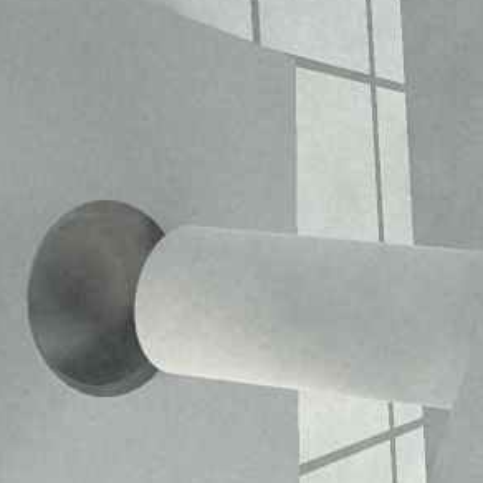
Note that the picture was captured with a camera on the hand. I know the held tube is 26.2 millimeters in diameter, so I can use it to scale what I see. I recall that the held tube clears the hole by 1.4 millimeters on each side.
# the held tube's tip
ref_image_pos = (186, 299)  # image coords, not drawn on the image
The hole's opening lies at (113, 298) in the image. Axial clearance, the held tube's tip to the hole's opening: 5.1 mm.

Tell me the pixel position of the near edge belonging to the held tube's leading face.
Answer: (135, 302)
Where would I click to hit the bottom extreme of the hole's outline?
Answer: (114, 384)
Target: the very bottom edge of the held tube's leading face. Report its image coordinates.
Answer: (179, 372)
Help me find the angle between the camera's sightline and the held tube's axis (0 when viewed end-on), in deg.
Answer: 54
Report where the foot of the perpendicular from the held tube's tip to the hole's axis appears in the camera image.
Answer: (136, 297)
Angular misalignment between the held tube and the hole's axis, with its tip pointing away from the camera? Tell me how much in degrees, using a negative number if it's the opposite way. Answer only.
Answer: -6
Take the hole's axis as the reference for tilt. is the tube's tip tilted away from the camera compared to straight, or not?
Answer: no
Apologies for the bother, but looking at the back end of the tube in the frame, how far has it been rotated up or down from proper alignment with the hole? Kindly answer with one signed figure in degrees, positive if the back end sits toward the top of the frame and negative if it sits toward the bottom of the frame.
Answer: -7°
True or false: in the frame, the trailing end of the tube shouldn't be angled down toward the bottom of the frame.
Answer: True
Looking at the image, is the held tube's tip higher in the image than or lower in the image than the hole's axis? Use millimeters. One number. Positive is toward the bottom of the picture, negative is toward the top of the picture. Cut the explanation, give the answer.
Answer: 1
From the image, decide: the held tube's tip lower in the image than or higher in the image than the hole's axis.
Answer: lower
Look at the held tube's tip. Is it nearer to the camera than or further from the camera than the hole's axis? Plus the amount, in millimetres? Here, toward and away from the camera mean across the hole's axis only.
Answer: 11 mm further
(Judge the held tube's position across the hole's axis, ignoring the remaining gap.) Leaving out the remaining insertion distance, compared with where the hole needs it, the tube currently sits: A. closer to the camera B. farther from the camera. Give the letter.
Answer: B
